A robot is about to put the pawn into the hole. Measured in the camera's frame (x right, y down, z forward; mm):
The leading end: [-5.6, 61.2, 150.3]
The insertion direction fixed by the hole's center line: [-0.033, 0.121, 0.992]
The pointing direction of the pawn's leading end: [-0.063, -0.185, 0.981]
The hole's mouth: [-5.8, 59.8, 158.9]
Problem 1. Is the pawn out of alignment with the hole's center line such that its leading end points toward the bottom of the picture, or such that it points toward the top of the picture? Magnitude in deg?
18° up

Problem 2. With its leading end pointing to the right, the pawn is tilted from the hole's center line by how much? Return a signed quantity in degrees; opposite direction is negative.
-2

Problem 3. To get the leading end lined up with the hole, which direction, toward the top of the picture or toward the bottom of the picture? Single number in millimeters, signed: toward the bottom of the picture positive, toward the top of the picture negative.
-2.4
